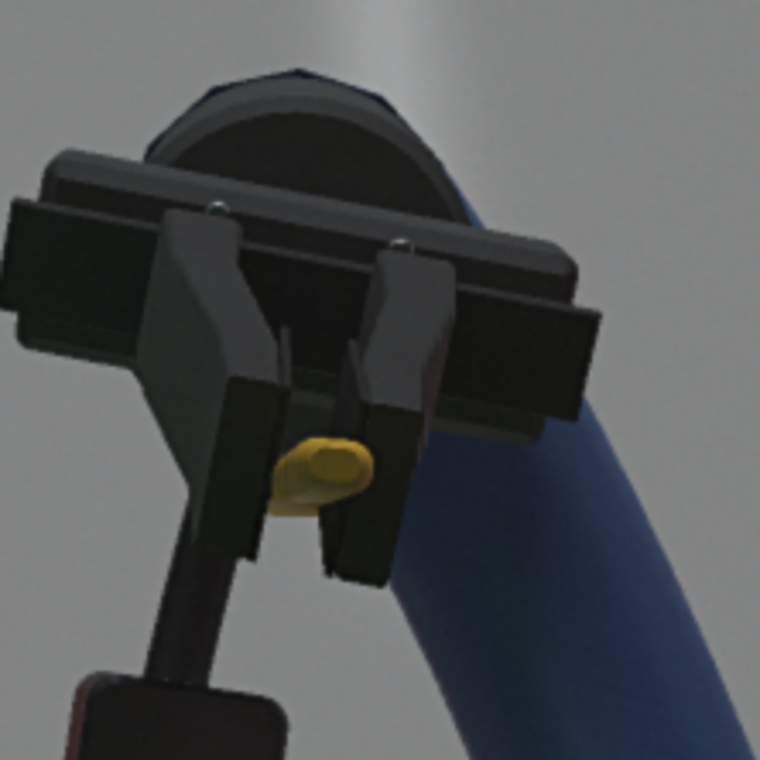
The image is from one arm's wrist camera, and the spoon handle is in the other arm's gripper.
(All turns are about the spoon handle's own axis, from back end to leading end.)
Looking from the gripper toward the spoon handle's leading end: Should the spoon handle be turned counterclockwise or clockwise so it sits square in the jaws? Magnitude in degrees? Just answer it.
6.5° counterclockwise
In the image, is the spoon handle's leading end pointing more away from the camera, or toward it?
toward
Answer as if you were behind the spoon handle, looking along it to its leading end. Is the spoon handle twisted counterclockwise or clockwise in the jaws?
clockwise
